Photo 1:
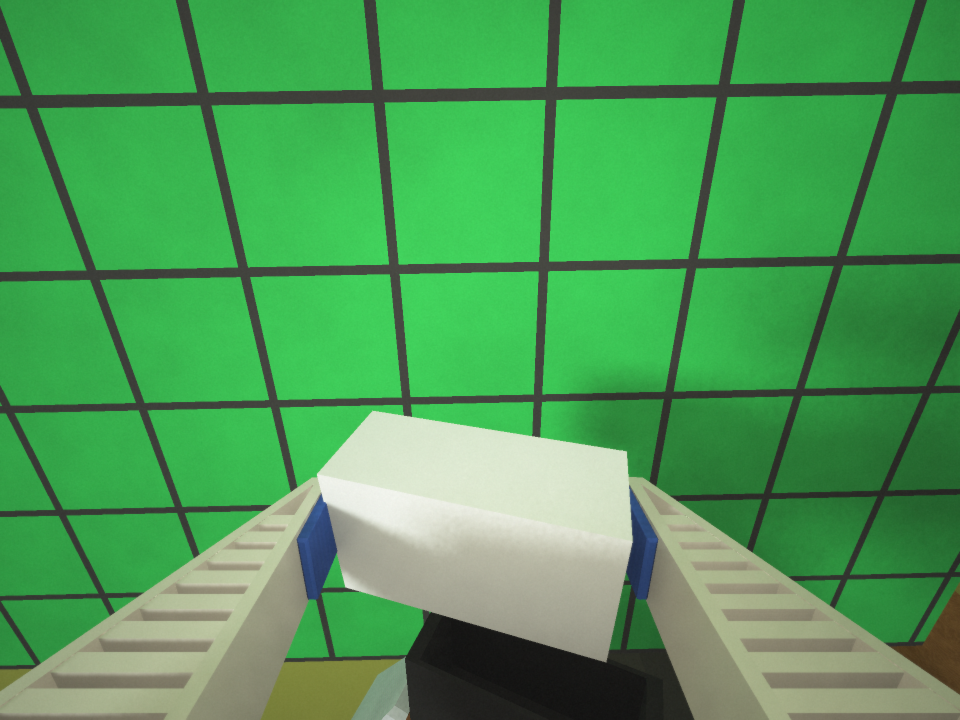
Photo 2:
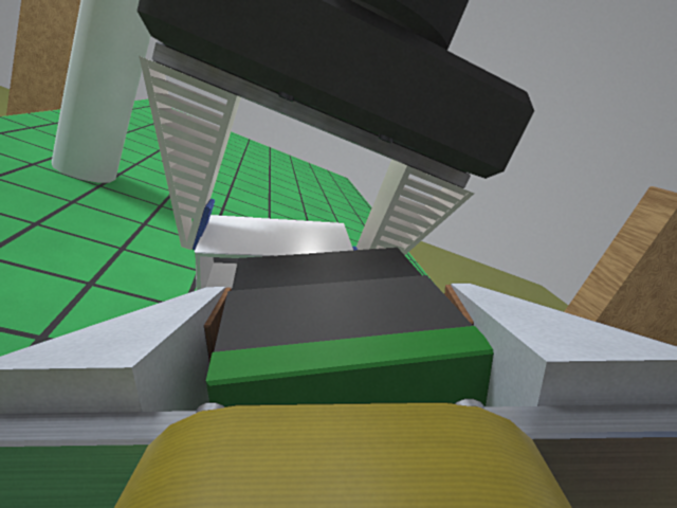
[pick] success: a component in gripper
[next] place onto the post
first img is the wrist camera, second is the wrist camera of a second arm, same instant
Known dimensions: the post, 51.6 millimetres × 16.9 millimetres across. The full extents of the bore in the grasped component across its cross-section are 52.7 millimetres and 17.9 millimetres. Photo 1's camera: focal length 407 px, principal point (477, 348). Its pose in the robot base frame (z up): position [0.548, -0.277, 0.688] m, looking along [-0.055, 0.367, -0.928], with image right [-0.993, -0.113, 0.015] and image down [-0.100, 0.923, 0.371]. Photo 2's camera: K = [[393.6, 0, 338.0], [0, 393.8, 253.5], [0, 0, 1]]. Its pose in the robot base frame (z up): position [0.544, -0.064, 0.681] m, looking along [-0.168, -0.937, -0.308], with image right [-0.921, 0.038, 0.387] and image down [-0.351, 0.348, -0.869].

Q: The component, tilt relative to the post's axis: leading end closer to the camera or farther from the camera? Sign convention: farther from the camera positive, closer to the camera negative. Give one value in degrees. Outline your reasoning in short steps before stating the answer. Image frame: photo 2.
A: Leading end at (276, 281)
30 mm back along its center line: (277, 245)
If it were straight, that would be at (275, 252)
The difference has a component of 7.2 px closer to the camera
At about 2.2 px/mm, that's 7.2 / 2.2 = 3.3 mm
Its tail end leans asin(3.3 / 30) = 6° that way, so its leading end points farther from the camera
Final answer: 6
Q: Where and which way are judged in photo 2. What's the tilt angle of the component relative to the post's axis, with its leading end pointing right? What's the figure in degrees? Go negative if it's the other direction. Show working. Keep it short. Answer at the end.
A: Leading end at (276, 281)
30 mm back along its center line: (277, 245)
If it were straight, that would be at (275, 252)
The difference has a component of 2.9 px right
At about 2.36 px/mm, that's 2.9 / 2.36 = 1.2 mm
Its tail end leans asin(1.2 / 30) = 2° that way, so its leading end points left
Final answer: -2
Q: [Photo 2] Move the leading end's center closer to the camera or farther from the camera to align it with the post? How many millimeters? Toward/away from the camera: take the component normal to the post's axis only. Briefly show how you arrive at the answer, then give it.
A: Photo 2: leading end at (276, 281), post at (320, 276)
Photo 1: leading end at (478, 575), post at (530, 668)
Let g be the gap along the axis, d the offset away from photo 2's camera, and s the offset to the right in photo 2
s ≈ -15.2 mm
In photo 2 it looks 2.6 mm out along the axis: 0.42 g - 0.9 d - 0.13 s = 2.6
In photo 1 it looks 14.9 mm out along the axis: 0.54 g + 0.8 d - 0.25 s = 14.9
Solving: g = 12.8 mm, d = 5.3 mm
Final answer: 5.3 mm closer
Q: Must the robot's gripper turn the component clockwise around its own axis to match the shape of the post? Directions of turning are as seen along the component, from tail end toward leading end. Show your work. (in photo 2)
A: Across its leading end, its midline runs from (195, 279) to (352, 284)
Matched to the post, that would run from (196, 287) to (353, 277)
So it's rolled about 7° counterclockwise
Final answer: yes
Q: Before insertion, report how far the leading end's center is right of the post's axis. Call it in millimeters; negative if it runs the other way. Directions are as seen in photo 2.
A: -15.2
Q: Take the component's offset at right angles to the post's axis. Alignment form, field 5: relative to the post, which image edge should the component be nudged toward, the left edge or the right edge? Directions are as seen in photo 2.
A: Right edge
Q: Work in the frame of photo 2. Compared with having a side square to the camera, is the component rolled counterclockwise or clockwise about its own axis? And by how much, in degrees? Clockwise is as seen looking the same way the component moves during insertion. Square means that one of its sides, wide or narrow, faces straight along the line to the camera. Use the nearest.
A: 2 deg counterclockwise
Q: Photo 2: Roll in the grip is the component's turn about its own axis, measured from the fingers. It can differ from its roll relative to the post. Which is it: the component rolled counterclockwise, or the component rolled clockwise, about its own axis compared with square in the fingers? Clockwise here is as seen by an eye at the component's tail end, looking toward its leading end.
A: clockwise
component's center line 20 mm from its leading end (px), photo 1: (477, 513)
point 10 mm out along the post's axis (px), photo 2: (317, 264)
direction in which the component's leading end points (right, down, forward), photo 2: [0.13, 0.46, -0.88]
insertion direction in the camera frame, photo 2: [0.16, 0.35, -0.92]
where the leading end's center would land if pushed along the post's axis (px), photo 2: (277, 298)
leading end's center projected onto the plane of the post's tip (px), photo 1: (478, 616)
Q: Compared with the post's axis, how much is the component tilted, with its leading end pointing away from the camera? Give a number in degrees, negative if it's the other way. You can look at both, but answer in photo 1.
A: 7
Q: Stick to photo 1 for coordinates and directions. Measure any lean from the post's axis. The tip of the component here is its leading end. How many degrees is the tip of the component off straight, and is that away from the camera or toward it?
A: 7°, away from the camera
